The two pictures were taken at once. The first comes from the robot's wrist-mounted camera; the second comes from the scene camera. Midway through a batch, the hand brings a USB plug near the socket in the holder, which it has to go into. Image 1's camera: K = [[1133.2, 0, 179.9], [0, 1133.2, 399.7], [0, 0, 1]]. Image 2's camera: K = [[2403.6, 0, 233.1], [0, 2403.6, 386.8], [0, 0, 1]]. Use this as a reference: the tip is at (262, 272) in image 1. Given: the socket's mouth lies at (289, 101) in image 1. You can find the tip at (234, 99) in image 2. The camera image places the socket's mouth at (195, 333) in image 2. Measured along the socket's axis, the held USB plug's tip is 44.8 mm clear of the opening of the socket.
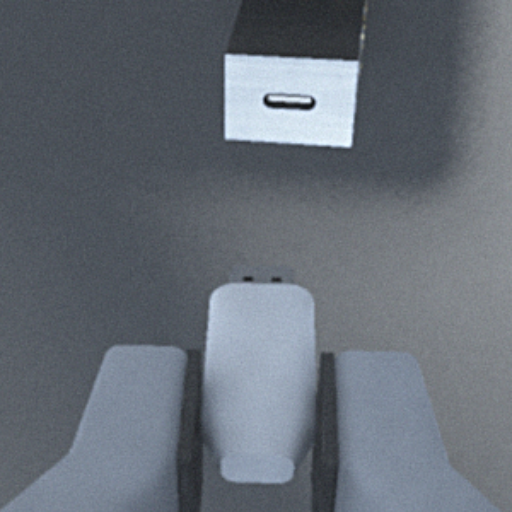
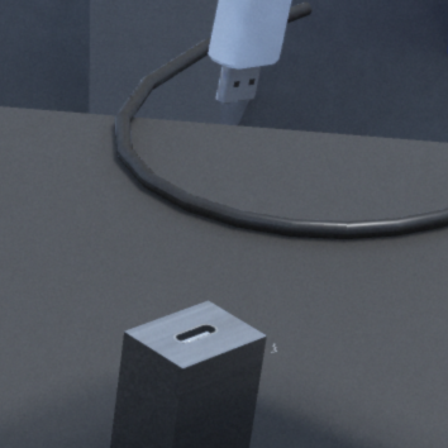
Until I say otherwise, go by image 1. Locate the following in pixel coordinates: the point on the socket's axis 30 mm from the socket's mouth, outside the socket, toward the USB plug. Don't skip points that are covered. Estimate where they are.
(267, 205)
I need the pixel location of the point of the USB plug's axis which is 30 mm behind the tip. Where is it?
(258, 431)
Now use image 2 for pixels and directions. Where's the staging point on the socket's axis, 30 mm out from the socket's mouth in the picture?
(217, 179)
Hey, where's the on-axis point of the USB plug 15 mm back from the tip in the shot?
(252, 13)
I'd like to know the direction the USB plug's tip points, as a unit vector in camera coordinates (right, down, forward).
[-0.19, 0.88, 0.43]
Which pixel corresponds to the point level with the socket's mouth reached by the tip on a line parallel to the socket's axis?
(202, 333)
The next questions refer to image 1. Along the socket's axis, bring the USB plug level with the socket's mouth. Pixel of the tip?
(295, 104)
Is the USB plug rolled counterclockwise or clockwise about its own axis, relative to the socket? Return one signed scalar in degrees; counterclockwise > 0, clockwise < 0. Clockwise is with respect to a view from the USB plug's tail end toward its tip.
0
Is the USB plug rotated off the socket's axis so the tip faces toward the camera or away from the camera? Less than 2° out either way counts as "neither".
neither
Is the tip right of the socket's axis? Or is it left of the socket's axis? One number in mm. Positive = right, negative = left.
1.1
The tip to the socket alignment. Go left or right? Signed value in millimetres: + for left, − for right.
1.1
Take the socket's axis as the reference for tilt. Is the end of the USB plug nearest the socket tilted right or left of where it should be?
left
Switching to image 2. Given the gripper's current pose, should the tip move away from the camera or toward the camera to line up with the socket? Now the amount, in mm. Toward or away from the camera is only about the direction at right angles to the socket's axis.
Toward, 0.5 mm
